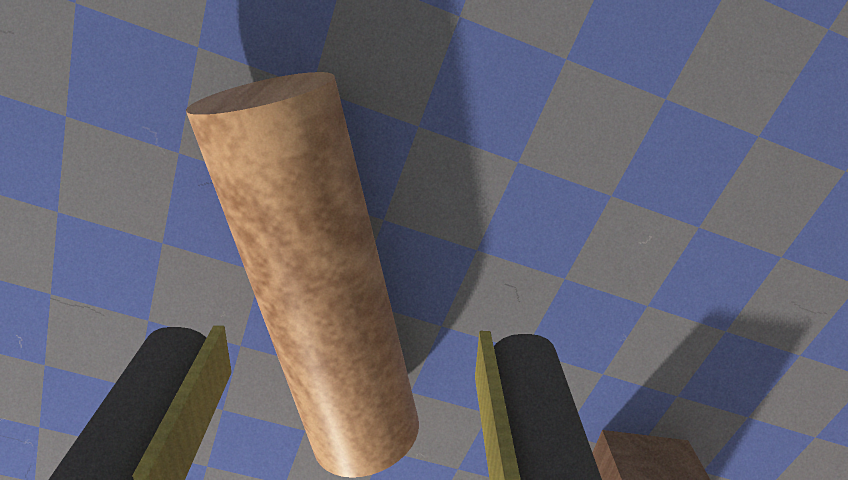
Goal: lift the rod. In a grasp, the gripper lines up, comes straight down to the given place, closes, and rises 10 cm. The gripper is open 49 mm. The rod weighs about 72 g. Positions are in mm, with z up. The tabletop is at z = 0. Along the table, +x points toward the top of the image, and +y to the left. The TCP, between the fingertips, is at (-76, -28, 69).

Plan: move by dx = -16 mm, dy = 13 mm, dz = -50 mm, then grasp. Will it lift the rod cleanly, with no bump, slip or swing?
Yes.

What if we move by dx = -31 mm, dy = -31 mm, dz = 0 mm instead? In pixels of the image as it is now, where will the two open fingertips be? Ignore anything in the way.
(389, 457) and (607, 460)

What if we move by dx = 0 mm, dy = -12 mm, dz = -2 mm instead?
(290, 340) and (532, 345)

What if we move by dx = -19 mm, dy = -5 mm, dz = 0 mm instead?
(266, 421) and (495, 425)

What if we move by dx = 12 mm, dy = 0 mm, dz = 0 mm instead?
(218, 295) and (479, 300)
